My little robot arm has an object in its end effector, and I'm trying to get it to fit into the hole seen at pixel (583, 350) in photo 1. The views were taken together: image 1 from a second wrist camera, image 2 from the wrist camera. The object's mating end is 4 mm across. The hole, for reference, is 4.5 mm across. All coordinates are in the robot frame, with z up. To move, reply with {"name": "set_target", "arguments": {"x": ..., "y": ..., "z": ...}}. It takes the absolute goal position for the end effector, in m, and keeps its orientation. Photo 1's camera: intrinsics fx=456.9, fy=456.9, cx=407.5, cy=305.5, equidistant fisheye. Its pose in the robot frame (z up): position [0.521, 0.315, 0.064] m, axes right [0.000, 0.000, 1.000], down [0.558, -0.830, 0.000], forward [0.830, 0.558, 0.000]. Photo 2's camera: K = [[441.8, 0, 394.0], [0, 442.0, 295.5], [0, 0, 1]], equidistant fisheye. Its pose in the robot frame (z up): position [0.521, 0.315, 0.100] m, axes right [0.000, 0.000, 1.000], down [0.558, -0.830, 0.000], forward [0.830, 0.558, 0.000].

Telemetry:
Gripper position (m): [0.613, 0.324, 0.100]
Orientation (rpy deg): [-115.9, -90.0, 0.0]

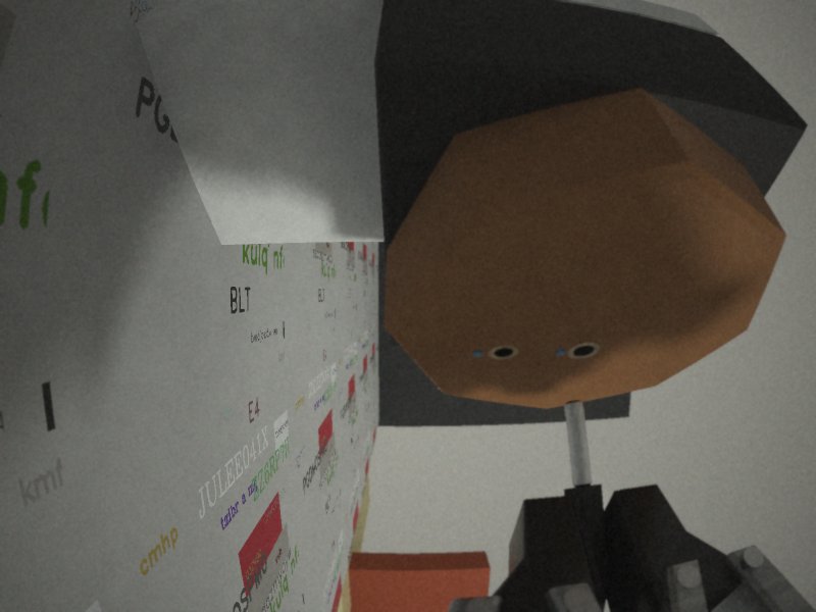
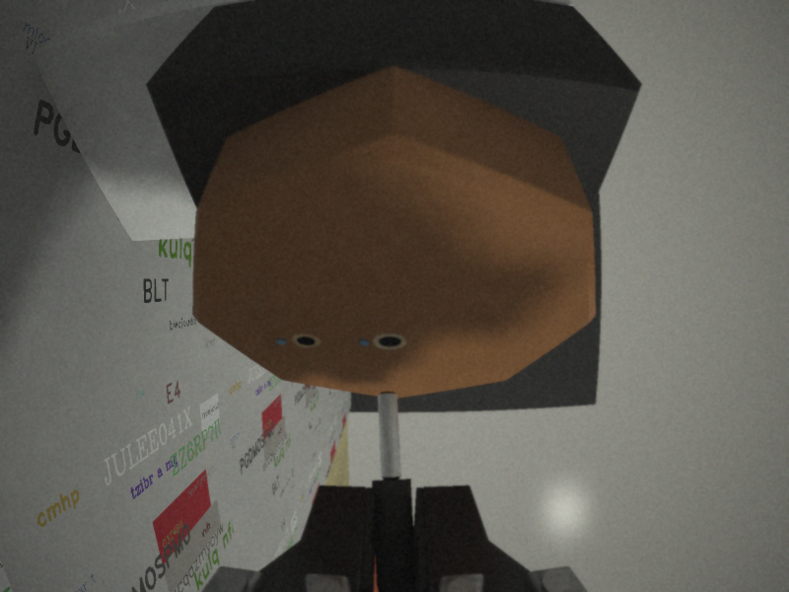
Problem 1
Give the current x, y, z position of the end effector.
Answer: [0.613, 0.324, 0.100]
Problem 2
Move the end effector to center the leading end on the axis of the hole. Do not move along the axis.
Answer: {"name": "set_target", "arguments": {"x": 0.604, "y": 0.324, "z": 0.101}}
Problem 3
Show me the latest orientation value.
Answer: [-115.9, -90.0, 0.0]
